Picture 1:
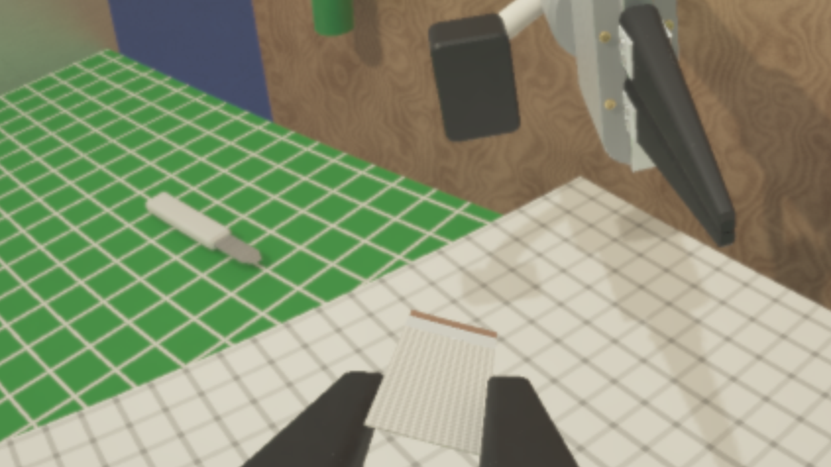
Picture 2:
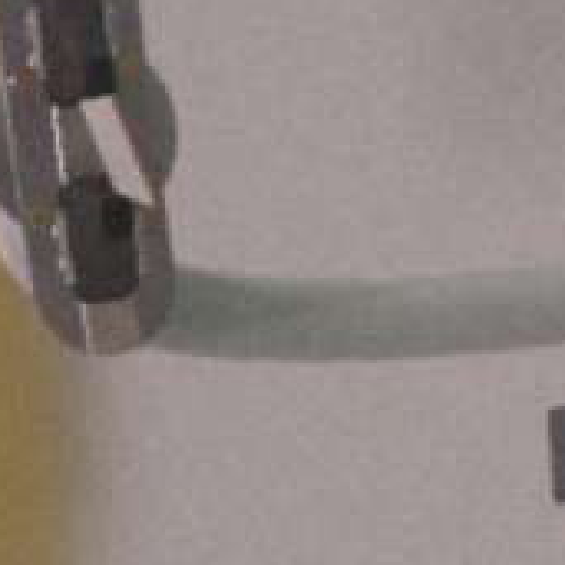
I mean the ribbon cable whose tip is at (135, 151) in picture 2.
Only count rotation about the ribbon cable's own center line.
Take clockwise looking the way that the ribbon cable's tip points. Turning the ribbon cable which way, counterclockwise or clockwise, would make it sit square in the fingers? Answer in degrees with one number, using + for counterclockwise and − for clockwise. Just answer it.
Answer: 15
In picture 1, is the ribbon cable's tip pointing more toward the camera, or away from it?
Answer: away
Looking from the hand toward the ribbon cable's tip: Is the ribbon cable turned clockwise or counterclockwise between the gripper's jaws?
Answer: clockwise
